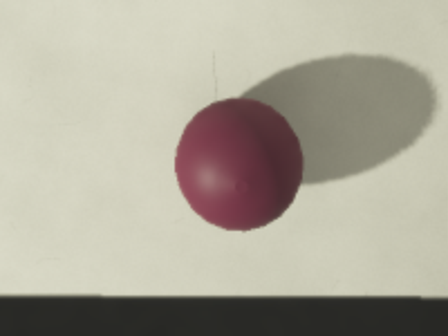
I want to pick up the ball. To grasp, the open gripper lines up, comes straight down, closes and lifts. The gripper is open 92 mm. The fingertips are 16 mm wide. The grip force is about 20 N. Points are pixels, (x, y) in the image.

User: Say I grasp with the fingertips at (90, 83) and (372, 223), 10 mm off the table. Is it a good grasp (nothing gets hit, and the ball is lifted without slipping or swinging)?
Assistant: Yes.
